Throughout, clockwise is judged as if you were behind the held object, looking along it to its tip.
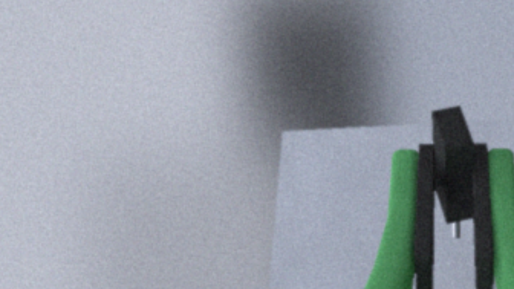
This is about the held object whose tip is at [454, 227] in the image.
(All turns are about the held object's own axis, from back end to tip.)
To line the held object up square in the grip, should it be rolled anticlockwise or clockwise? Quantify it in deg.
14° clockwise
